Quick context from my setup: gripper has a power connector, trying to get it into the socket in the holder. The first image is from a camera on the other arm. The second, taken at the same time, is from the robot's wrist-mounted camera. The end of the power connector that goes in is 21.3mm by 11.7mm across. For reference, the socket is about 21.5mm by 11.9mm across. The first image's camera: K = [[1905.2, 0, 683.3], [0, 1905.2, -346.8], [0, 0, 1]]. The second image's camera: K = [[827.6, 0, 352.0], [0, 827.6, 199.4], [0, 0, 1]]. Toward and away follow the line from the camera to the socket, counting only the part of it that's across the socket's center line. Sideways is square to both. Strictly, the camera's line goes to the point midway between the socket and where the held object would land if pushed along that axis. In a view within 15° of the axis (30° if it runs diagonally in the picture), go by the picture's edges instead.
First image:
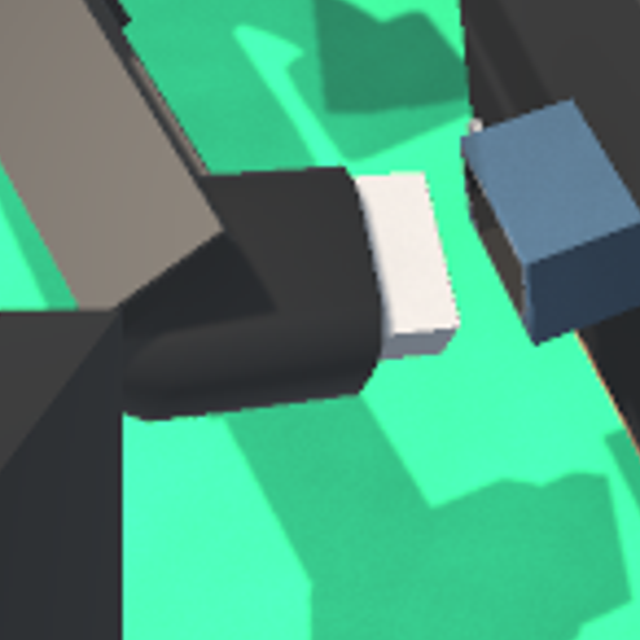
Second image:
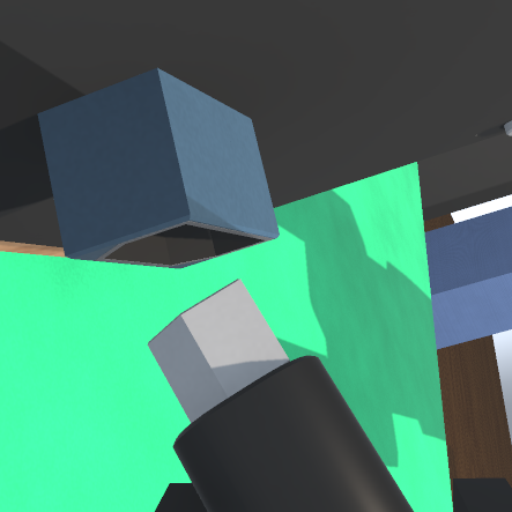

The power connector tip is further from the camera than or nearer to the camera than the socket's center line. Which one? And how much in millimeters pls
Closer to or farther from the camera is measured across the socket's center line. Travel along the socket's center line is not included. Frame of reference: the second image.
1 mm further
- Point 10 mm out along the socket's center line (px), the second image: (203, 332)
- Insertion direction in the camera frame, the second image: [-0.25, -0.95, 0.20]
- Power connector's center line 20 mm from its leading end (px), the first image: (276, 285)
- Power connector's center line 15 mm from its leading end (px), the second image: (274, 441)
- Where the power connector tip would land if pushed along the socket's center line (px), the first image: (497, 244)
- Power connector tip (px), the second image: (207, 326)
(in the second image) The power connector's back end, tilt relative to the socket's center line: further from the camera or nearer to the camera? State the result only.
Nearer
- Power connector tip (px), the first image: (428, 269)
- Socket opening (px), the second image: (184, 247)
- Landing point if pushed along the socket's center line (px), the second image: (189, 247)
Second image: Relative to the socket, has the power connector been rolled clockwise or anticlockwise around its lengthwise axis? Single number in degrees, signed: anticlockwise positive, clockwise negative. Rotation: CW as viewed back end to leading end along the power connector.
-20
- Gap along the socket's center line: 9 mm
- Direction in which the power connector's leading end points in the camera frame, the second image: [-0.54, -0.80, 0.28]
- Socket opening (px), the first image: (494, 240)
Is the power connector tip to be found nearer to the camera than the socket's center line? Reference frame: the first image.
Yes
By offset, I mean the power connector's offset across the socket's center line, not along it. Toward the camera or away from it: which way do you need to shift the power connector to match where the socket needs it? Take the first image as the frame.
Away
